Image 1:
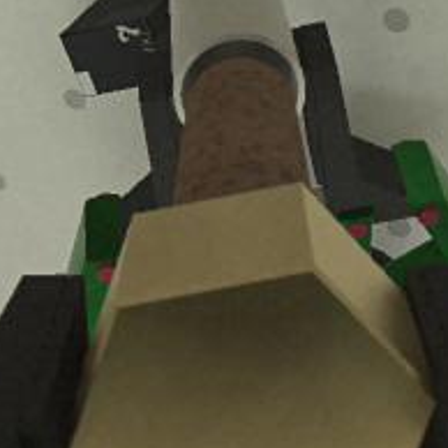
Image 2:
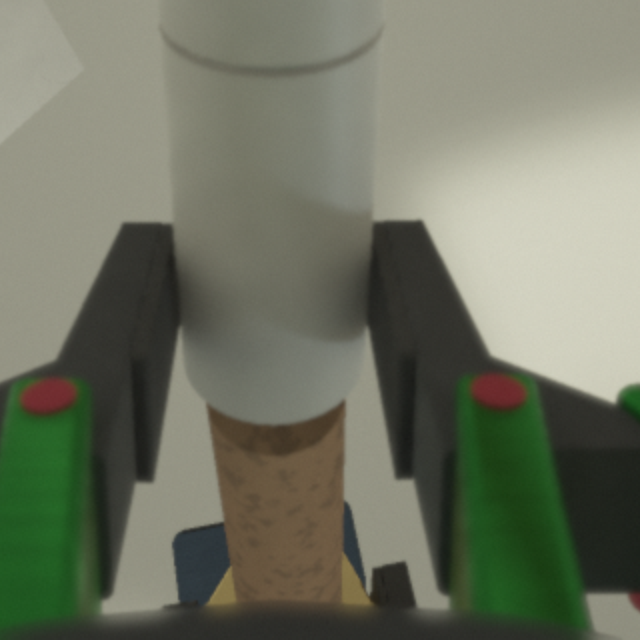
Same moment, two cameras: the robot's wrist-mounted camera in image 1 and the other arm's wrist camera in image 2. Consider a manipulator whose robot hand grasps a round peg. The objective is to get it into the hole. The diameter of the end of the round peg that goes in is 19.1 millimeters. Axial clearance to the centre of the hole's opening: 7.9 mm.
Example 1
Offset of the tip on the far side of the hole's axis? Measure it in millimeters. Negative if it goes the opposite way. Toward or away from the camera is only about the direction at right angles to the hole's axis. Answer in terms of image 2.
1
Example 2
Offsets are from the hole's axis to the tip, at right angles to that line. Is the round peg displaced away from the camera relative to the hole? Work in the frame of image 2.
Yes
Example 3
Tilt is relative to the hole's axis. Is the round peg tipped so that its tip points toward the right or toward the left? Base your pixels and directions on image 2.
Its tip points toward the left.
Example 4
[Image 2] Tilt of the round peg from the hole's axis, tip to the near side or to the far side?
Near side
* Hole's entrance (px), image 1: (239, 93)
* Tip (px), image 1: (241, 110)
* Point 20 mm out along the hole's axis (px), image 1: (248, 147)
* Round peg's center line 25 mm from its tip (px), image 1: (242, 157)
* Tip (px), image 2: (275, 389)
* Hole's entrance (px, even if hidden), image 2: (273, 350)
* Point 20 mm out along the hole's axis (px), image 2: (274, 452)
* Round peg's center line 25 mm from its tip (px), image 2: (281, 477)
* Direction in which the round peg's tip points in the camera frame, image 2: [-0.03, -0.75, -0.66]
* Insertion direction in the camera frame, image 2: [0.00, -0.86, -0.51]
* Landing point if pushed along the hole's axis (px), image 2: (275, 346)
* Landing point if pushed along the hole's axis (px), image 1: (238, 90)
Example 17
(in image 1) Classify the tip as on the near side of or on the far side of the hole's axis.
Near side
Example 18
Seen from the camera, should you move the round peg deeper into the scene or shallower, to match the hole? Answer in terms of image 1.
Deeper
